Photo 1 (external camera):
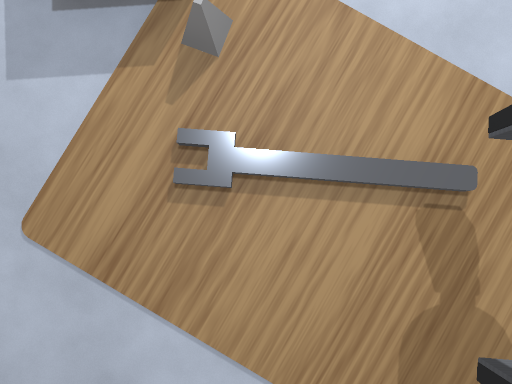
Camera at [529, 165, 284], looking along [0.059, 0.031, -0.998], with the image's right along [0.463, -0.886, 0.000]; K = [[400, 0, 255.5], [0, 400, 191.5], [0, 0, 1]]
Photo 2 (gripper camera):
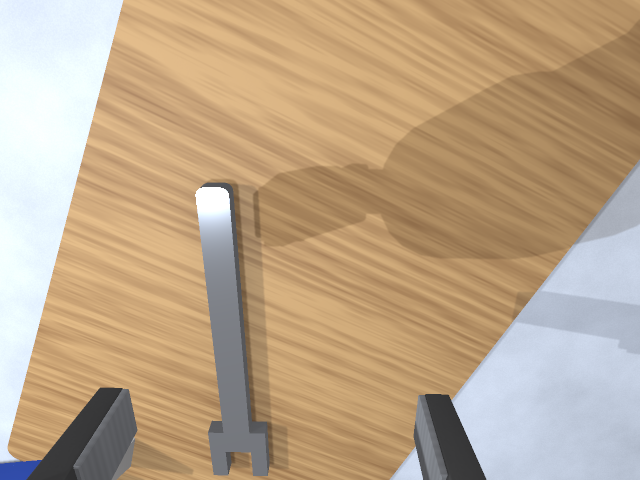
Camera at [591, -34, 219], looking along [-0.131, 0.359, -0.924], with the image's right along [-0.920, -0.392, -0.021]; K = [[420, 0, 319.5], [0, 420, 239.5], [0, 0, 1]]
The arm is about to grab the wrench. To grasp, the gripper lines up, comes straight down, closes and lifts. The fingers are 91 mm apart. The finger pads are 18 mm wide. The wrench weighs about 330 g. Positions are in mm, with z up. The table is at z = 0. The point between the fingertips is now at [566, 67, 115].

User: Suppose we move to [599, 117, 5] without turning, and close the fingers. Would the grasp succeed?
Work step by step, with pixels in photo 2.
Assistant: Open fingertips: [139, 311] and [291, 314]
Their height above the table: 5 mm
Way in: clear.
The fingers overlap it by 5 mm from their tips.
Width at the pads: 17 mm
Once gripped, the pads press on it head-on.
Weight: about 330 g
Center of mass: [231, 361], 35 mm horizontally from the middle of where it's gripped
The pads can hold that.
Answer: Yes
